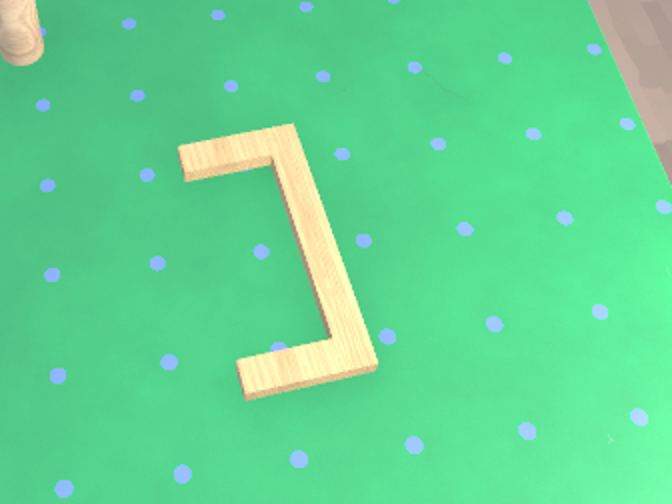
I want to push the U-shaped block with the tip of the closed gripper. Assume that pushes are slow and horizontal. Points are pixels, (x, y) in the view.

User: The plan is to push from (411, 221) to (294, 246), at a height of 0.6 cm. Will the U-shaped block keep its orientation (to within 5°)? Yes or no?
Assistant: Yes

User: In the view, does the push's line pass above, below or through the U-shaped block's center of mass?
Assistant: Through it

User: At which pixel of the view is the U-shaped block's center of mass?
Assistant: (291, 247)

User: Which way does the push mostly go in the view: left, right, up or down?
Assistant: left
